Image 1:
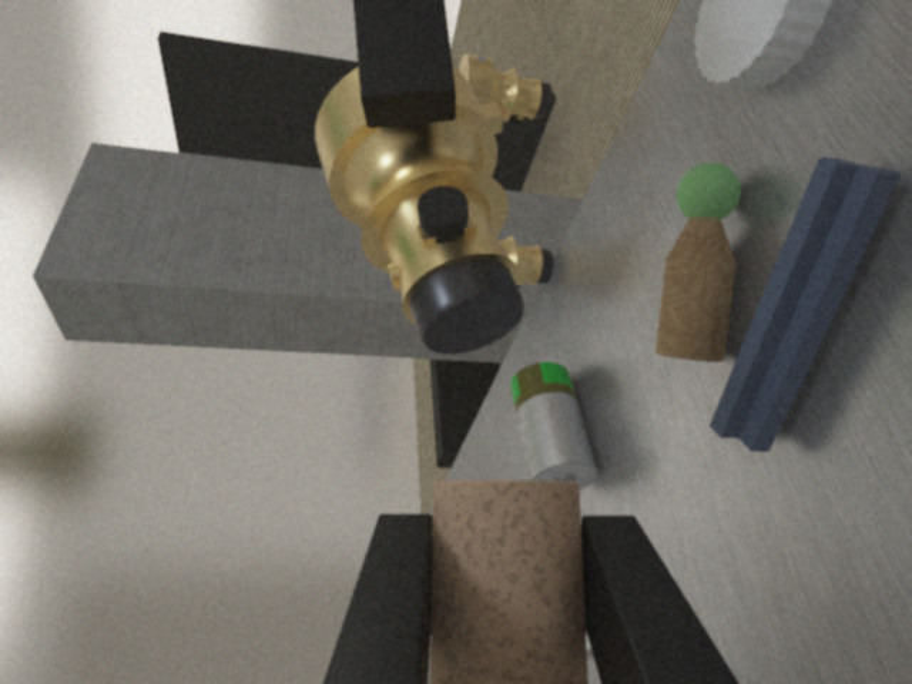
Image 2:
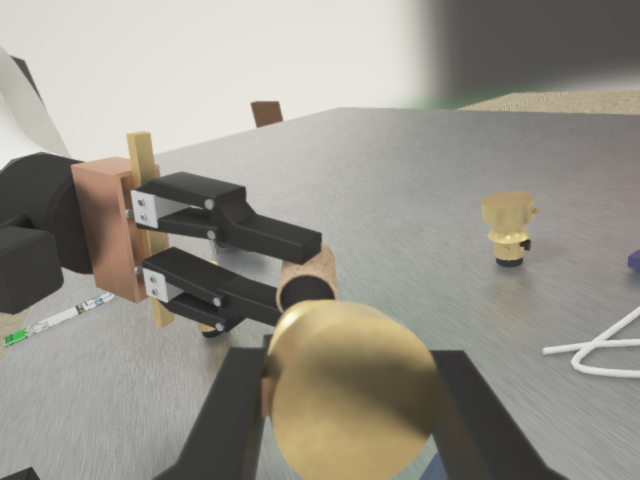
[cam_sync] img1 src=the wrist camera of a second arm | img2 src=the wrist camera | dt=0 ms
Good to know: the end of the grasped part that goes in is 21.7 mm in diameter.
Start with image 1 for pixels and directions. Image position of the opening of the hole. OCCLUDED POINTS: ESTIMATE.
(505, 482)

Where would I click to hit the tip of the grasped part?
(474, 326)

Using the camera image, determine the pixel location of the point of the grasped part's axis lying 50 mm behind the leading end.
(406, 151)

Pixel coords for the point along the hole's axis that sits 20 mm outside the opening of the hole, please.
(503, 375)

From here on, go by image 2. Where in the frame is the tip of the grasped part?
(305, 329)

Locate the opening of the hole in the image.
(307, 299)

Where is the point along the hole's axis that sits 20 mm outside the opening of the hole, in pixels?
(306, 327)

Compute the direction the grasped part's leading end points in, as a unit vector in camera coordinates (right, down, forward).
[-0.25, -0.07, 0.97]

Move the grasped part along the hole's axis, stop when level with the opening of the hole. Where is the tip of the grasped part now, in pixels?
(307, 288)

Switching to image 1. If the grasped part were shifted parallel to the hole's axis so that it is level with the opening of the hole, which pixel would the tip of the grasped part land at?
(474, 481)

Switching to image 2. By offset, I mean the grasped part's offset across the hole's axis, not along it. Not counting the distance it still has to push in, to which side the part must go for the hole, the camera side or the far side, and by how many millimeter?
To the far side, 6 mm.

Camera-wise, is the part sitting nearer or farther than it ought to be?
nearer

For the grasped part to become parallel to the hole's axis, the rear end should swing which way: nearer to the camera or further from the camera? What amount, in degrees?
Further, 19 deg

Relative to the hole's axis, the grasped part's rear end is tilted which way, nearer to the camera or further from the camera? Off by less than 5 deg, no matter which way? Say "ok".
Nearer

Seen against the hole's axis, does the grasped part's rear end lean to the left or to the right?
Right

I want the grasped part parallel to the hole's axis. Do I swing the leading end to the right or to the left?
Right

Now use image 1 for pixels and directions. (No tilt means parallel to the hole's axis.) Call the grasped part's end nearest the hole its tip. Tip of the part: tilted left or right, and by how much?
Right by 19°
